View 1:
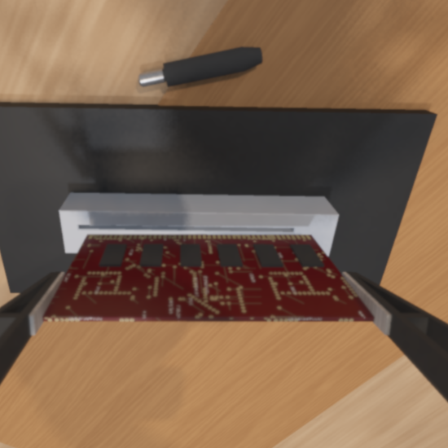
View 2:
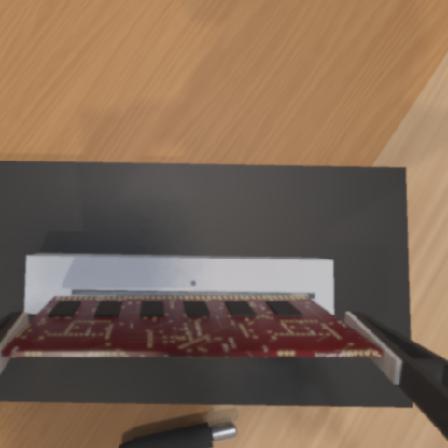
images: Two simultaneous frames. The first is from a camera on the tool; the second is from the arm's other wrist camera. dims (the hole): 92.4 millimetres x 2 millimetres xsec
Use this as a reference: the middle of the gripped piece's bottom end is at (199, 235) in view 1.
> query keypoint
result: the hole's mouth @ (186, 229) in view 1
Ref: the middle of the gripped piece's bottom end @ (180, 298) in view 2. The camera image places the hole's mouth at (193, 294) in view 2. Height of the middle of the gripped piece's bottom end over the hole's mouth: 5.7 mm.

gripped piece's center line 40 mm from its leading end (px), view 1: (206, 298)
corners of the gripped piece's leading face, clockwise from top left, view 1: (92, 234), (305, 234), (304, 237), (93, 237)
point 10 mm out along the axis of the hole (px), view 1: (186, 242)
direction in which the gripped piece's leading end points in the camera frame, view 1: [0.00, -0.32, 0.95]
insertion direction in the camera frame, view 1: [0.00, -0.42, 0.91]
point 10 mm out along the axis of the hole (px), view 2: (195, 298)
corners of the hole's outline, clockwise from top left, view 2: (76, 289), (309, 293), (309, 298), (76, 295)
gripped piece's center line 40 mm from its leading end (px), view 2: (189, 339)
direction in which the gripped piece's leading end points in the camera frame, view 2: [0.00, -0.04, 1.00]
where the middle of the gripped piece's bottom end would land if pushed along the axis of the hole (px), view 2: (179, 295)
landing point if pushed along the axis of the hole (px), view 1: (198, 228)
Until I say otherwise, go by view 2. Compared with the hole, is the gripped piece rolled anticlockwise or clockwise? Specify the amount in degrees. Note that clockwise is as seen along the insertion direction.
anticlockwise, 1°
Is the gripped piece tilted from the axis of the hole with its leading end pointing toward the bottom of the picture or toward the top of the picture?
up
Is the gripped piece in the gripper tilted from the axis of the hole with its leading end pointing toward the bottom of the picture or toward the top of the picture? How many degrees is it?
up, 6°
